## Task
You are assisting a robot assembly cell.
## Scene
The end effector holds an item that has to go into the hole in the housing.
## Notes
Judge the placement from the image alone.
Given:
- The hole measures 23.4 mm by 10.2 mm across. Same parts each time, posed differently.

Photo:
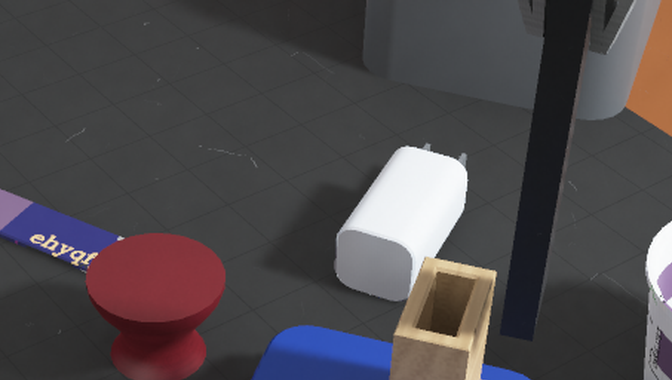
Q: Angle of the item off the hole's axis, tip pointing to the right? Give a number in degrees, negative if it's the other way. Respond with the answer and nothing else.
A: 0
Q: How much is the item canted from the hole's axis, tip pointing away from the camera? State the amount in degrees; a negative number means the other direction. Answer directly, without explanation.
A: 6
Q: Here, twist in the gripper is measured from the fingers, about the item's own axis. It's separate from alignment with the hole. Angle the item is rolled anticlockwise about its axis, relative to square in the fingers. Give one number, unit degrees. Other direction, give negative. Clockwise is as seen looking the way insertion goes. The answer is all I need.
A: 13

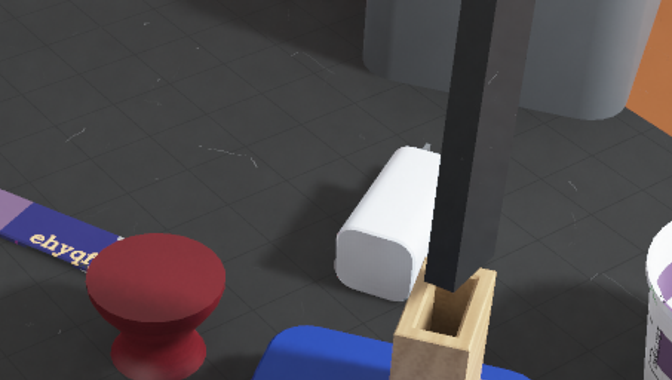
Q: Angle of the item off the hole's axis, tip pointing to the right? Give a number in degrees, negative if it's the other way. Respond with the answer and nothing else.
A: -1
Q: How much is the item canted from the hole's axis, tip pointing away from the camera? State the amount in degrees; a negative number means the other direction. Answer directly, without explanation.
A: -7

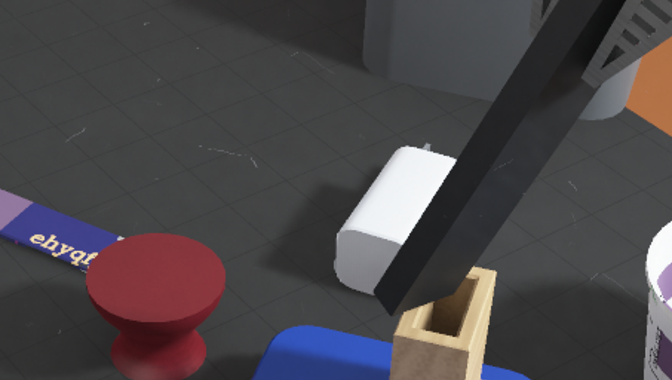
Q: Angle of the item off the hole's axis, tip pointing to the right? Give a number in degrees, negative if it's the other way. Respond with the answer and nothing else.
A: -20
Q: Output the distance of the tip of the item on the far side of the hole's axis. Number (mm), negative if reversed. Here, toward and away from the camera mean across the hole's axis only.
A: -2.0
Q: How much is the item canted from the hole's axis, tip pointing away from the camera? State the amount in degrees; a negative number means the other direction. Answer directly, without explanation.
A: 7
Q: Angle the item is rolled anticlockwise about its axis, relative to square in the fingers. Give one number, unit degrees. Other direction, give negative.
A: -17

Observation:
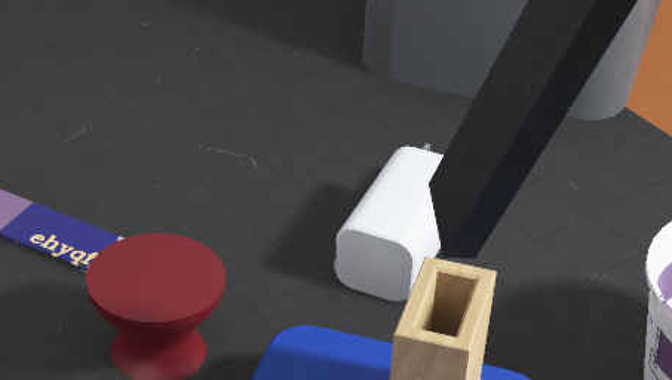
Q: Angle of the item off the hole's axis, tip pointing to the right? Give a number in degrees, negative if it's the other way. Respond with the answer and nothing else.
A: -15
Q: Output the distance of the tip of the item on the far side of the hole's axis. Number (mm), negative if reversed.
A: -1.3
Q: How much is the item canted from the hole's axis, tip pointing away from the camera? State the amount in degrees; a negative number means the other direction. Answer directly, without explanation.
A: 13

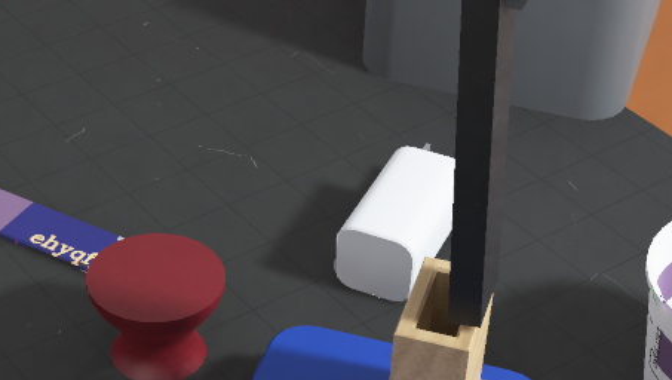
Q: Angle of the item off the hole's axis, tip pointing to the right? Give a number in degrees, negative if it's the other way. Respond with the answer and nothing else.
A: 4
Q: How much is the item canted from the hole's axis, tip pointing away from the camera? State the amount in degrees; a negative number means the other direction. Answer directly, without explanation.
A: -4

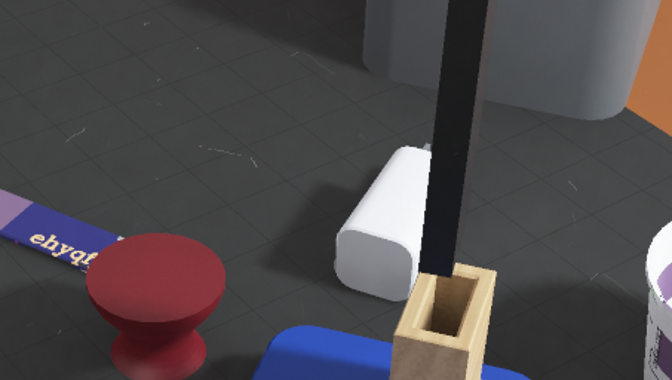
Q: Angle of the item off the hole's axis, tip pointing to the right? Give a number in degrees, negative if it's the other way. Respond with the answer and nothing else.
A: 0
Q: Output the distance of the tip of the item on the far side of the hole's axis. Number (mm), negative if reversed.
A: -0.8
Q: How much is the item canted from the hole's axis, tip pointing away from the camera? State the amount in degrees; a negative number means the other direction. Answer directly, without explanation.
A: 0

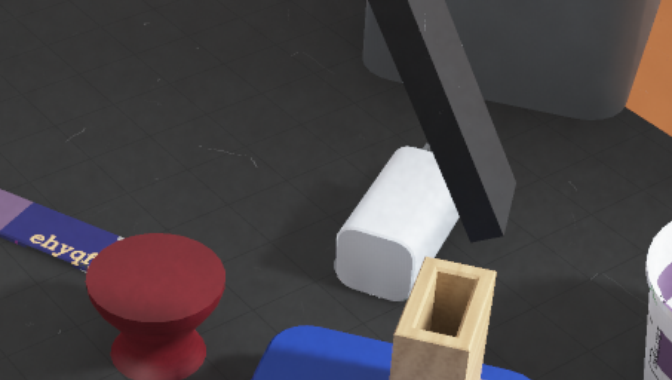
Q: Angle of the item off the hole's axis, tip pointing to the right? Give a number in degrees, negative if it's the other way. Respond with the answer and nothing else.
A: 25
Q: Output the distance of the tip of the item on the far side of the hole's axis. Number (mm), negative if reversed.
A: -1.0
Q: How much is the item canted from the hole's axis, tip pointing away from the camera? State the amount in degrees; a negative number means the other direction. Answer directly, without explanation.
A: -2

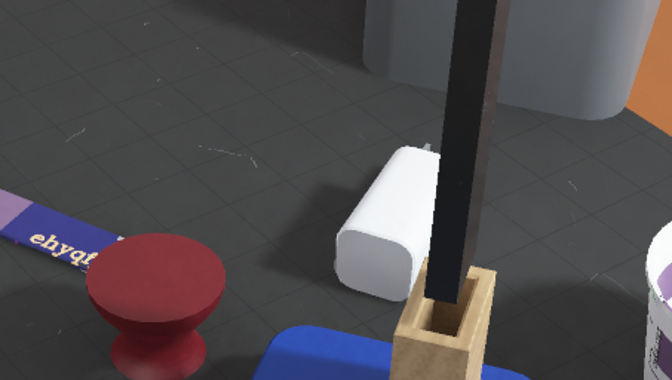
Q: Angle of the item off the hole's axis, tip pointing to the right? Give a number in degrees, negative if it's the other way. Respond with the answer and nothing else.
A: 0
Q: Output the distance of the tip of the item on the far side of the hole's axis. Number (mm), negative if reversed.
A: 0.0
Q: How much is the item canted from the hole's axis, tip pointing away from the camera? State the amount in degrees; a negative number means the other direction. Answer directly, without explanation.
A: 0
